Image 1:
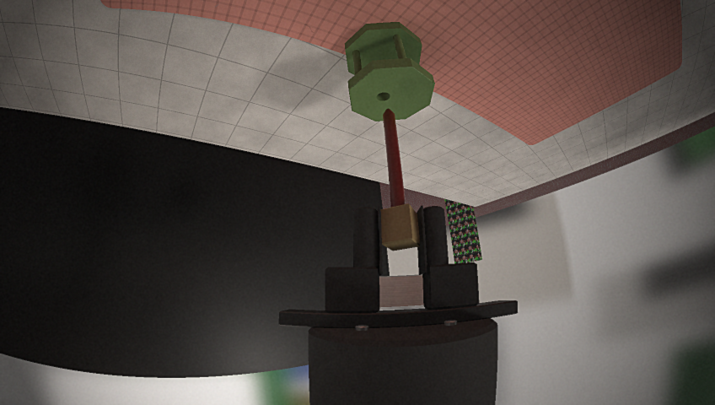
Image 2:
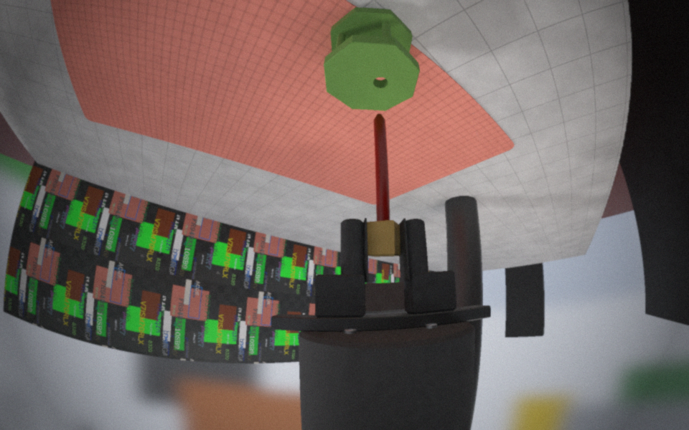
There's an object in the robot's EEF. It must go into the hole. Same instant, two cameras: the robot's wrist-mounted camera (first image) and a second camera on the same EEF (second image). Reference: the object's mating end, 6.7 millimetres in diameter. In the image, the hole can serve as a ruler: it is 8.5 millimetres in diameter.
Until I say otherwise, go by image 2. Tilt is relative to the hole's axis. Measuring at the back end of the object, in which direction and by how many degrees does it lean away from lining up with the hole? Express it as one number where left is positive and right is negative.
-2°
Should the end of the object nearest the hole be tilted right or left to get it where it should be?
right
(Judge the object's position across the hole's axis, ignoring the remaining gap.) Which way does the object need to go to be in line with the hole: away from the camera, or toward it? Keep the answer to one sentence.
It needs to go toward the camera.
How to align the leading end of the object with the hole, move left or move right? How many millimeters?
Right, 1.3 mm
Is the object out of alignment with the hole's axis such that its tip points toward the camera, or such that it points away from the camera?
Toward
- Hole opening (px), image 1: (383, 96)
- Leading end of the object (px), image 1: (388, 110)
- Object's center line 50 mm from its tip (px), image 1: (396, 189)
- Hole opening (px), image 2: (380, 82)
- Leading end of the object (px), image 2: (379, 114)
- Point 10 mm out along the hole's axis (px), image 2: (381, 94)
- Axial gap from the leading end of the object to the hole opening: 17.5 mm
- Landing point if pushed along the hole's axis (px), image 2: (378, 93)
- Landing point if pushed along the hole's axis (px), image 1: (384, 87)
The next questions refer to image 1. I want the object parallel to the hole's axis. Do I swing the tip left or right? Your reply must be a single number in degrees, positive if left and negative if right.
2
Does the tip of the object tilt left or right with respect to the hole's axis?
Right
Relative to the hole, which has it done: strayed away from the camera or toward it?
toward
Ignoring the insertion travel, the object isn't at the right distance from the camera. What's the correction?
Move it farther from the camera.
